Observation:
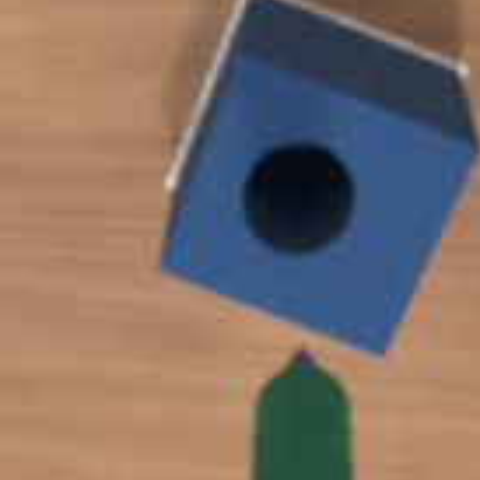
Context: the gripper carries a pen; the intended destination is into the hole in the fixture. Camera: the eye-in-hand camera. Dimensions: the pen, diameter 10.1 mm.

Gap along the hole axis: 33.4 mm
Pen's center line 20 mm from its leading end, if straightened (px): (302, 412)
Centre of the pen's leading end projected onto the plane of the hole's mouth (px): (302, 261)
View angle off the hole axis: 15.2°
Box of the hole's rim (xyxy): [241, 141, 355, 255]
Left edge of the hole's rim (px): (241, 200)
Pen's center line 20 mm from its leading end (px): (302, 412)
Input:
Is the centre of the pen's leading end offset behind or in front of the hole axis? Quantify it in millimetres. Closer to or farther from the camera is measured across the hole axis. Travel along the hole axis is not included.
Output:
7.9 mm behind
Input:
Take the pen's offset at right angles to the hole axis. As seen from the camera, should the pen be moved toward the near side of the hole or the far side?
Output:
near
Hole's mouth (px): (298, 199)
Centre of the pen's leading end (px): (302, 349)
